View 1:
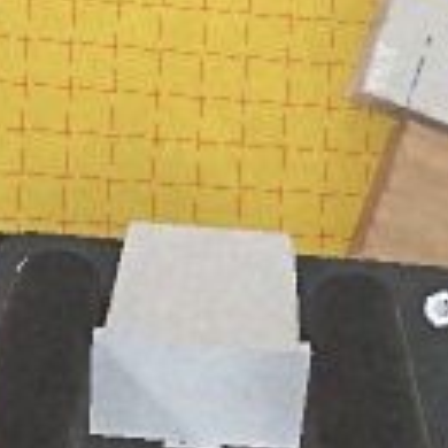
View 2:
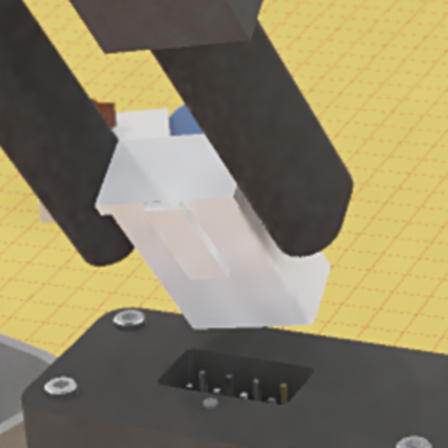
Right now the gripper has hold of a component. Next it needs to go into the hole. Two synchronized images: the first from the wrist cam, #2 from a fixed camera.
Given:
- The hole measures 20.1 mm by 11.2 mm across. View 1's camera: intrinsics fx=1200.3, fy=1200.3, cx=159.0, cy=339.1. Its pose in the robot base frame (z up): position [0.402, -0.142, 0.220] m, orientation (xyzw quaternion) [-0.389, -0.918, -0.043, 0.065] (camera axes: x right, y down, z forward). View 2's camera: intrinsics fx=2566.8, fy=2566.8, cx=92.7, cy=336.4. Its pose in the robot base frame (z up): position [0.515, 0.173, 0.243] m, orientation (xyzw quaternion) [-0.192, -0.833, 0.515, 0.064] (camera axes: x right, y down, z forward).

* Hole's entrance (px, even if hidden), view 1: (198, 364)
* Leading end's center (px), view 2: (261, 297)
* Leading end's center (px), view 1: (207, 268)
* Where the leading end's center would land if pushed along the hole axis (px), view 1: (197, 269)
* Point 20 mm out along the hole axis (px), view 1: (232, 373)
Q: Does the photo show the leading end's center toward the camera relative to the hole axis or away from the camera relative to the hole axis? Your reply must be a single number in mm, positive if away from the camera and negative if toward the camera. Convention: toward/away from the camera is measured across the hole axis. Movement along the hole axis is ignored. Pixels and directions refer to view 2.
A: 11.2
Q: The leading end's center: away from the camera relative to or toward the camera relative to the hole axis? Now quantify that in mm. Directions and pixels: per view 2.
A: 11.2 mm away
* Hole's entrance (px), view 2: (235, 376)
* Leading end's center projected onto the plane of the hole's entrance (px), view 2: (263, 336)
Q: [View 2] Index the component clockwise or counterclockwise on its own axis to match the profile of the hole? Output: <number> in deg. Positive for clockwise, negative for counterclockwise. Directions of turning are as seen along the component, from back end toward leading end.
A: 2.5
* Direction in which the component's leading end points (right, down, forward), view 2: [0.44, 0.58, 0.68]
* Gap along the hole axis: 6.4 mm
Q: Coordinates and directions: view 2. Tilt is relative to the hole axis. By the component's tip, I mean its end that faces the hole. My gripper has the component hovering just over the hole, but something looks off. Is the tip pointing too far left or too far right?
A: Too far right.
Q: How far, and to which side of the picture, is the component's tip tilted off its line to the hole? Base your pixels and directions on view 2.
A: 20.9° to the right
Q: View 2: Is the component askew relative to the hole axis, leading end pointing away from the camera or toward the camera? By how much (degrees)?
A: 21.7 degrees away
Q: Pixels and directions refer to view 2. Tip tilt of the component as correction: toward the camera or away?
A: As correction, the tip should be tilted 21.7° toward the camera.
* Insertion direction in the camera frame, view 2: [0.09, 0.88, 0.46]
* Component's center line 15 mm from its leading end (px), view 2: (218, 233)
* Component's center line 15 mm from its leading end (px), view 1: (202, 326)
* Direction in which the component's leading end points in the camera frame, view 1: [0.07, -0.48, 0.87]
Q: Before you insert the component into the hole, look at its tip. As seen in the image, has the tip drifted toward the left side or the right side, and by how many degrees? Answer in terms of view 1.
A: The right side, 11.8 degrees
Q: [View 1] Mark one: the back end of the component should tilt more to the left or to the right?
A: right
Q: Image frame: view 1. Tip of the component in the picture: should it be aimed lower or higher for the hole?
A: lower
